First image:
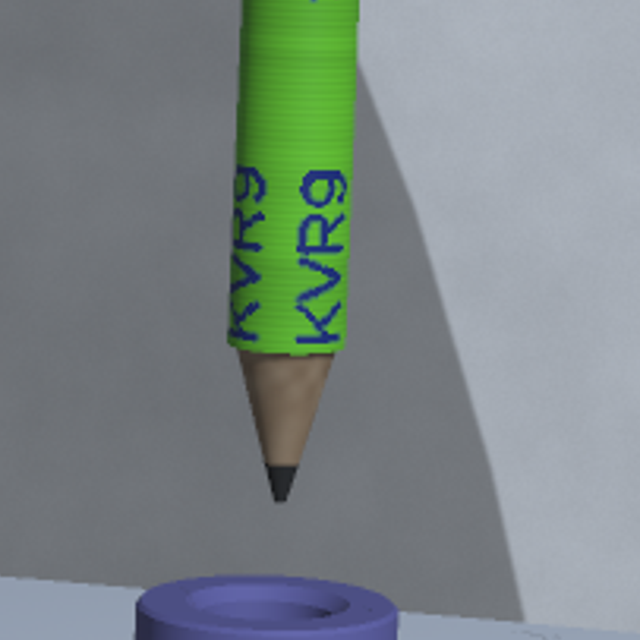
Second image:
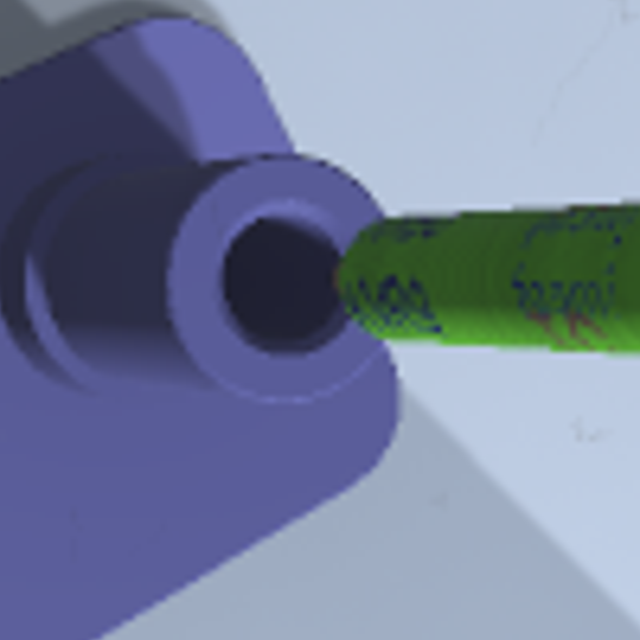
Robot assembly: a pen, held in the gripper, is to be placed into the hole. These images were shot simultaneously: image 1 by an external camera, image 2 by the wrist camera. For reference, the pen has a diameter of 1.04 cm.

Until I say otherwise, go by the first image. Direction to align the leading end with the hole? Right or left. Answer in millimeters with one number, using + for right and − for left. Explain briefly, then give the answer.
Leading end at [280, 501], hole at [267, 601]
Gap along the axis ≈ 8.7 mm
Pushed straight in, it lands at [275, 602]
Its miss has a component of 8.0 px right
Scale that way ≈ 11.45 px/mm
Offset = 8.0 / 11.45 = 0.7 mm
So: -0.7
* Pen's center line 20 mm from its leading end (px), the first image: [289, 271]
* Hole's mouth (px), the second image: [288, 278]
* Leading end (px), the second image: [333, 278]
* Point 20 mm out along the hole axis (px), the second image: [379, 278]
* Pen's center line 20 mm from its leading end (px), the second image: [431, 278]
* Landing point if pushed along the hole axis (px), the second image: [295, 278]
